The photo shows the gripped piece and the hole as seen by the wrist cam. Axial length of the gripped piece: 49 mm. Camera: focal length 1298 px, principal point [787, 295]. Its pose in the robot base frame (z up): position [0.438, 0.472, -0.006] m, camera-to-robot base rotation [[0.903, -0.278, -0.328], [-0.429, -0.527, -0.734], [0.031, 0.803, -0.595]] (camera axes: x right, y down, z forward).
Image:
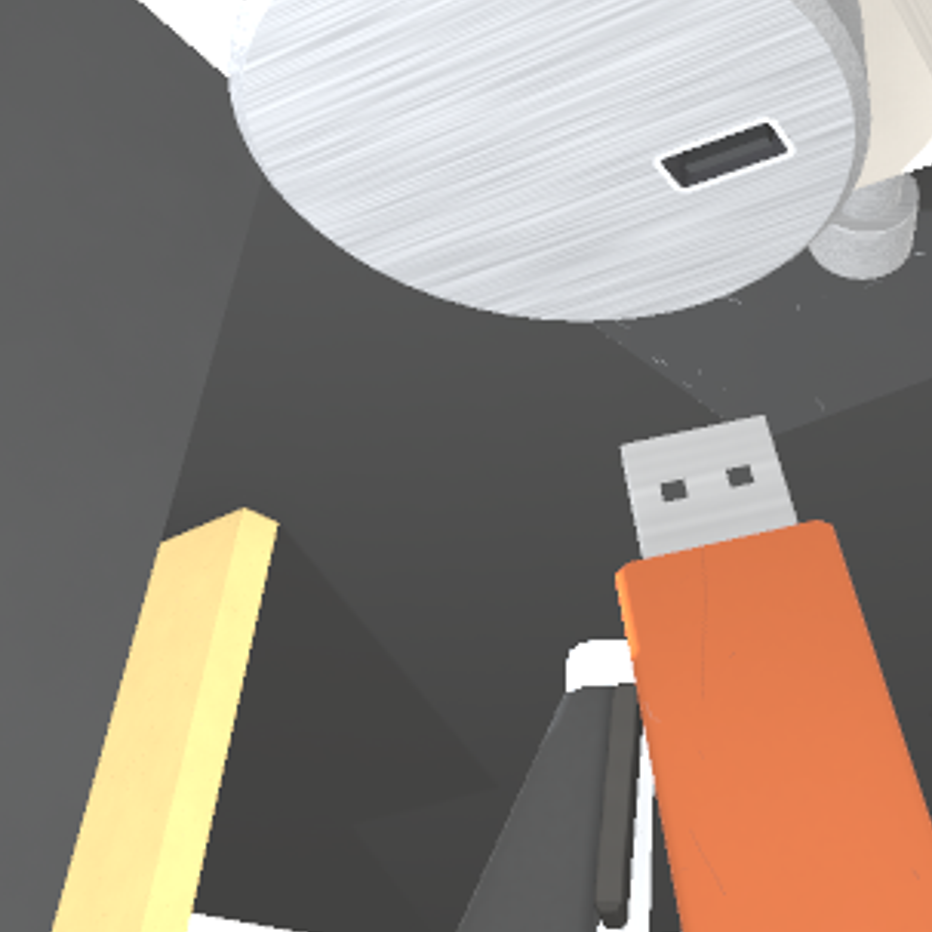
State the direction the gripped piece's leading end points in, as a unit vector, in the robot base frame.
[-0.25, -0.02, -0.97]

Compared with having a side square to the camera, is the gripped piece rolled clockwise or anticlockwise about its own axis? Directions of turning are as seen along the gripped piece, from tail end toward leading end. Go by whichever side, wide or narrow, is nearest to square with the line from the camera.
Clockwise

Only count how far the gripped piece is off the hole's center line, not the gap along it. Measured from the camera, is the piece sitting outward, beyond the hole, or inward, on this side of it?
Inward

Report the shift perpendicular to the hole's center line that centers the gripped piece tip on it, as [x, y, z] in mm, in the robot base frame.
[-0.1, -5.6, 0.0]

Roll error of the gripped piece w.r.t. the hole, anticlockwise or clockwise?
Clockwise

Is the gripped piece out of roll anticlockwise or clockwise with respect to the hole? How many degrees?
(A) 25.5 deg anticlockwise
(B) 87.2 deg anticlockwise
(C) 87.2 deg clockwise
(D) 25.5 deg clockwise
D

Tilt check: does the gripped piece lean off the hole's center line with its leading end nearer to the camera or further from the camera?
Further

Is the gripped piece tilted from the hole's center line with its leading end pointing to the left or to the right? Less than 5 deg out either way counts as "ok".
Left

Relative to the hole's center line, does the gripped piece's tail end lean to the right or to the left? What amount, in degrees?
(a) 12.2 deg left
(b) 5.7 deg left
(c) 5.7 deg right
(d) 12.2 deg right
d

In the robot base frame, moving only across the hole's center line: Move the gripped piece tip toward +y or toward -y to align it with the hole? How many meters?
0.0056 m -y

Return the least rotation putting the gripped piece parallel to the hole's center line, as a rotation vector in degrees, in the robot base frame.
[1, -15, 0]

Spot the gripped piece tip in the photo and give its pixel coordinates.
[694, 444]

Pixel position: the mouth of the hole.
[724, 156]

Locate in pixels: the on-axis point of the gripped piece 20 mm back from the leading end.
[750, 659]

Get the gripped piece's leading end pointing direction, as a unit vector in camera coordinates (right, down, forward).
[-0.25, -0.70, 0.67]

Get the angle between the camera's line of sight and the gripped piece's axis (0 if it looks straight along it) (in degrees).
52.7

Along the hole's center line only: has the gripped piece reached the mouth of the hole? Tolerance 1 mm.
No

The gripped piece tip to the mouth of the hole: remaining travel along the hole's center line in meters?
0.0368 m

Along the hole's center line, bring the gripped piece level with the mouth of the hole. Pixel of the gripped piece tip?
[698, 121]
